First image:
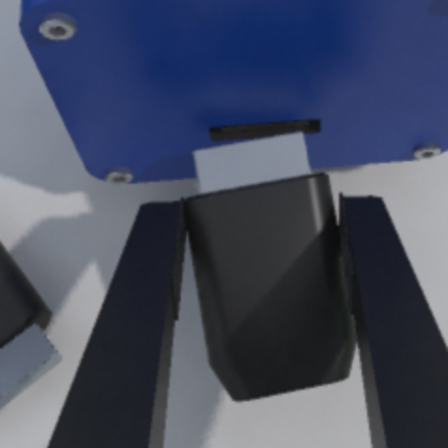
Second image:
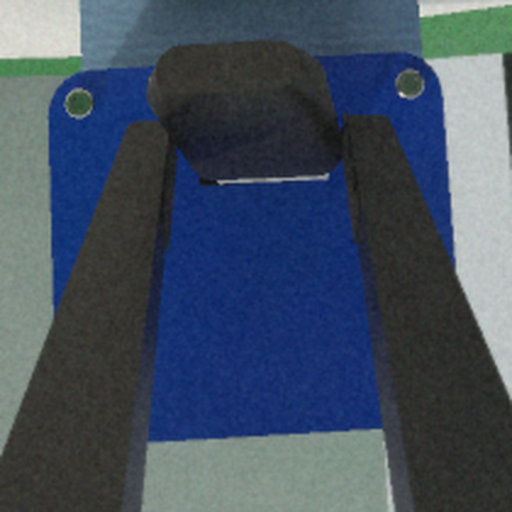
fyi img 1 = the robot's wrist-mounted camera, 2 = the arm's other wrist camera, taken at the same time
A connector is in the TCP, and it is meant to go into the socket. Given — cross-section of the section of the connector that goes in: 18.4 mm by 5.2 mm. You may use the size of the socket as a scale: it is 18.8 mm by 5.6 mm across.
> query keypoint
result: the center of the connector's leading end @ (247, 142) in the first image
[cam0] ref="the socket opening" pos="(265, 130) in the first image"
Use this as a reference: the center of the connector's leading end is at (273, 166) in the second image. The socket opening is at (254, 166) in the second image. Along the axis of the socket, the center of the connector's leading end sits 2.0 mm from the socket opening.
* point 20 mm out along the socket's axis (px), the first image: (274, 242)
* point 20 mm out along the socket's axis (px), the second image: (248, 175)
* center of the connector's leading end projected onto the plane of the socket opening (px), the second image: (273, 165)
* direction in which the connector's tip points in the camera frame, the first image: [-0.18, -0.97, 0.14]
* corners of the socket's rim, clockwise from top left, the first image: (208, 127), (321, 118), (320, 133), (211, 141)
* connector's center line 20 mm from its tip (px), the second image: (252, 122)
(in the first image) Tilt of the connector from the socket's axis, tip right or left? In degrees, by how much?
6 degrees left
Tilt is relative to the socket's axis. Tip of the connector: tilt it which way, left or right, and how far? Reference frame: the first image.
6° to the right
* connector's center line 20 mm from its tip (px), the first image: (268, 261)
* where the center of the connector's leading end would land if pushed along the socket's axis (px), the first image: (247, 131)
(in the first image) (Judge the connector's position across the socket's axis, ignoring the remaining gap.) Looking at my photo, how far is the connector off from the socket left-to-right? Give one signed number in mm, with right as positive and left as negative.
-3.1 mm
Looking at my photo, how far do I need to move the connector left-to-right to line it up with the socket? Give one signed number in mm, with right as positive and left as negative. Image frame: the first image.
+3.1 mm
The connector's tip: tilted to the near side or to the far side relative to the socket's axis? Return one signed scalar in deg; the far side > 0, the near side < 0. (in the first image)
-23
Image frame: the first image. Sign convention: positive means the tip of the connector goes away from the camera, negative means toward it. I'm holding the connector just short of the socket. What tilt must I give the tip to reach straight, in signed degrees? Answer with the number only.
23
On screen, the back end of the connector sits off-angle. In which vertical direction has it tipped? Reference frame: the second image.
Up
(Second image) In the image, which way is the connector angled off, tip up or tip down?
Tip down
